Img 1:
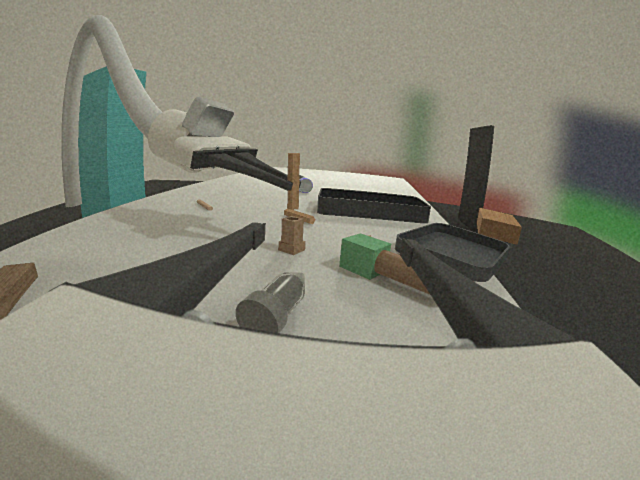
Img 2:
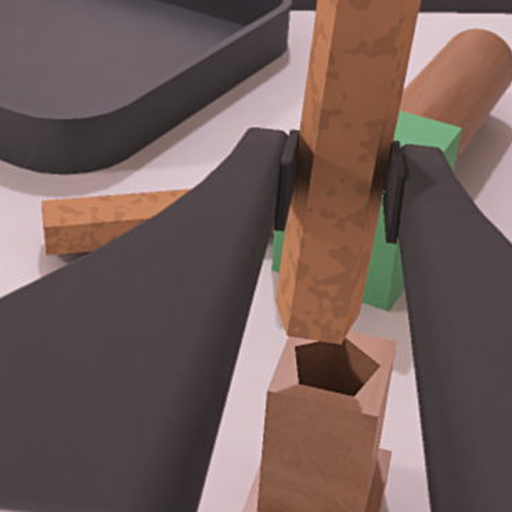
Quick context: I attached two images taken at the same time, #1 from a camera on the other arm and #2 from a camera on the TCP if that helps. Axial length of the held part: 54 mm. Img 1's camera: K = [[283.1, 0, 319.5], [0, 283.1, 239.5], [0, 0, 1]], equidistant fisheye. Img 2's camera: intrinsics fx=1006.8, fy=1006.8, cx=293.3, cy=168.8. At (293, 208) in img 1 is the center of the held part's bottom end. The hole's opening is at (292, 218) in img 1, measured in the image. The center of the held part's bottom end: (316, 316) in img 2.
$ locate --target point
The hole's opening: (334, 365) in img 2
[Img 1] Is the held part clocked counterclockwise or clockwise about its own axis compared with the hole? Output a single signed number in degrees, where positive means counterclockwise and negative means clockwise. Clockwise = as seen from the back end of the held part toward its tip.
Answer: 9

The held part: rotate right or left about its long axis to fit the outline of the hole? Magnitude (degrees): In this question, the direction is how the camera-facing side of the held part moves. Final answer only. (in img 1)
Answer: left, 9 degrees

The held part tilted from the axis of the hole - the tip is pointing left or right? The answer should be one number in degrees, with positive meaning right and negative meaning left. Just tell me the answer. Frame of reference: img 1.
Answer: 1

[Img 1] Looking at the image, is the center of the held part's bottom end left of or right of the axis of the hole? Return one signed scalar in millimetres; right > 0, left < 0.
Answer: 0

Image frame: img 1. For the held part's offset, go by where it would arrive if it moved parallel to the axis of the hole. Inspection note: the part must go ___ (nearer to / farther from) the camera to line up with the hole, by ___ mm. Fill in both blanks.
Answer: Nearer to, 4 mm

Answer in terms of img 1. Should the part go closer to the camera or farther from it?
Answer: Closer

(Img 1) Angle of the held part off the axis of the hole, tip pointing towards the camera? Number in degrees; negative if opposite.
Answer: -2

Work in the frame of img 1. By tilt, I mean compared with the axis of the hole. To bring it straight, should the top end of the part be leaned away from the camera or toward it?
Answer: Lean it 2 degrees away from the camera.
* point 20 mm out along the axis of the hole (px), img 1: (293, 198)
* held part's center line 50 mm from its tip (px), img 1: (294, 157)
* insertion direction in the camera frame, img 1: [-0.06, 0.94, 0.33]
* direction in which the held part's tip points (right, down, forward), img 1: [-0.04, 0.93, 0.36]
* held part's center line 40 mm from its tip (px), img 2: (362, 44)
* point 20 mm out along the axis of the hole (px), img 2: (349, 248)
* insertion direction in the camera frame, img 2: [-0.08, 0.86, 0.51]
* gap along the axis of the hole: 10 mm
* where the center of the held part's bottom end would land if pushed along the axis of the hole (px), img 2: (310, 370)
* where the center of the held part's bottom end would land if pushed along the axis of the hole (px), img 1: (292, 217)

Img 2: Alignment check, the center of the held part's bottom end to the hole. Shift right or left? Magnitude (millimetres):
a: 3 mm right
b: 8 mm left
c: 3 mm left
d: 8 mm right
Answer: a

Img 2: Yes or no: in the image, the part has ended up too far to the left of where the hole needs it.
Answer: Yes
